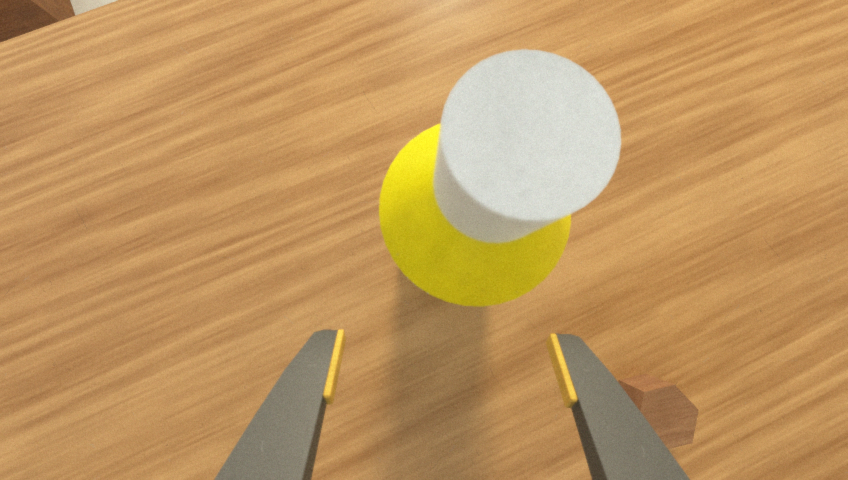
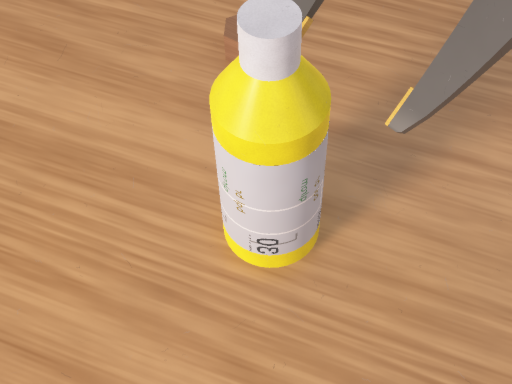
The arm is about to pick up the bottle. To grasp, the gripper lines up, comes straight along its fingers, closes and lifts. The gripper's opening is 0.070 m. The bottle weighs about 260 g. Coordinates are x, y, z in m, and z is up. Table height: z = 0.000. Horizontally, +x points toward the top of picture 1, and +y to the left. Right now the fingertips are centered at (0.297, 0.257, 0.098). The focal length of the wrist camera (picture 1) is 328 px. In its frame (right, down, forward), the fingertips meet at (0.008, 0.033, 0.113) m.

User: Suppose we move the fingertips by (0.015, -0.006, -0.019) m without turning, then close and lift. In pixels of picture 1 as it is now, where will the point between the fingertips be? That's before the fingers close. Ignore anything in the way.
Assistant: (456, 291)

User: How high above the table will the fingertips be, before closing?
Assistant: 0.079 m

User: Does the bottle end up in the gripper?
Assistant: No.
